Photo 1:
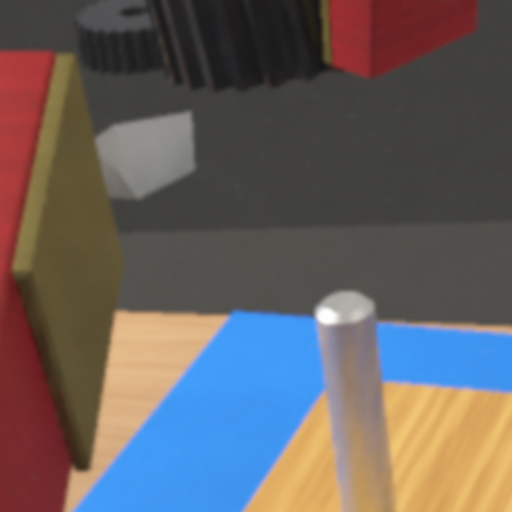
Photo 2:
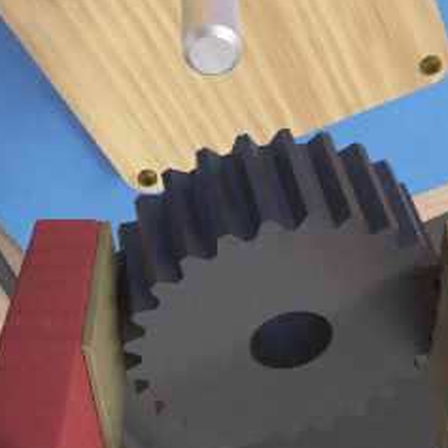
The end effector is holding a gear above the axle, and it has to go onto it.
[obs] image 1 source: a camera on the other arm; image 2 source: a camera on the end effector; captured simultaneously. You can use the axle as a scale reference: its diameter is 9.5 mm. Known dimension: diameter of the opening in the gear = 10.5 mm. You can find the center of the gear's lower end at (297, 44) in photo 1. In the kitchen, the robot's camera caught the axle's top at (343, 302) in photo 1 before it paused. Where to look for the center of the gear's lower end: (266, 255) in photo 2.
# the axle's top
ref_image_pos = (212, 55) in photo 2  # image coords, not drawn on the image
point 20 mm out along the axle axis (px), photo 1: (330, 190)
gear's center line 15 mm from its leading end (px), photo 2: (290, 338)
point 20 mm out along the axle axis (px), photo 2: (217, 136)
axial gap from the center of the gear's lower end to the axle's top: 42 mm
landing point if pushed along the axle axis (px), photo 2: (248, 65)
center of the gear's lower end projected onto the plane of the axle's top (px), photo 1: (328, 287)
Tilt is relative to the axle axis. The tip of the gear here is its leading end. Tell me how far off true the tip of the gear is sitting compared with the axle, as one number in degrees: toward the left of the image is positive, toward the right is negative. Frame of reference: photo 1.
-6°
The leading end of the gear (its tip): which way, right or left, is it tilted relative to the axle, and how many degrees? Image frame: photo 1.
Right, 6°
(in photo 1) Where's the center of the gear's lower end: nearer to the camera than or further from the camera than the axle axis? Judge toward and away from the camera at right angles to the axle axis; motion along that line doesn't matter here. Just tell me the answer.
further
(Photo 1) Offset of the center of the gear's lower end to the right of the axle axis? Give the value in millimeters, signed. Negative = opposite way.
-2
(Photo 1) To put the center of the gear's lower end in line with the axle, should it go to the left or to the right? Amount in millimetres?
right, 2 mm
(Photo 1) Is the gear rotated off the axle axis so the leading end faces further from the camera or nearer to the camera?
nearer
